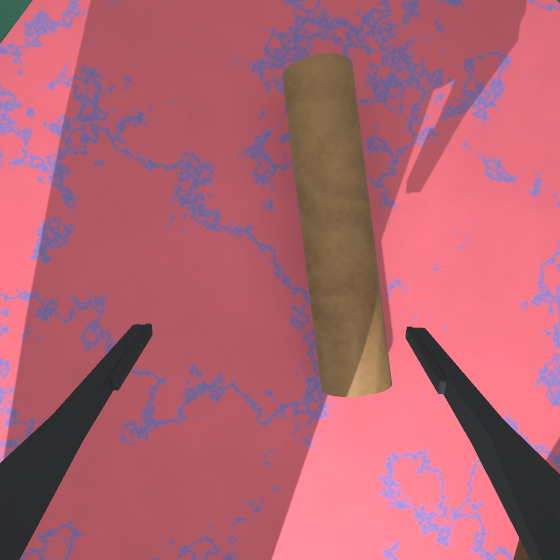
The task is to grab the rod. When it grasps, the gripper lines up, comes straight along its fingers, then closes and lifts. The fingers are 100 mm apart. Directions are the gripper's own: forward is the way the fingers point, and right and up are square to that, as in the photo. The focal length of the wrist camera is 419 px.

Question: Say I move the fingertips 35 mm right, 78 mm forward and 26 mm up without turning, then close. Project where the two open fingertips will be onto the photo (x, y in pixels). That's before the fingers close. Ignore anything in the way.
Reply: (252, 222) and (434, 224)

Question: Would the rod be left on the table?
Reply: No.

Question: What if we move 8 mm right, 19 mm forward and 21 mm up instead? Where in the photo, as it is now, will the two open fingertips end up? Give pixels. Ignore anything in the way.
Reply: (179, 262) and (417, 265)

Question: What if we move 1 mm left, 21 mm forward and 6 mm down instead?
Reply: (164, 319) and (388, 321)
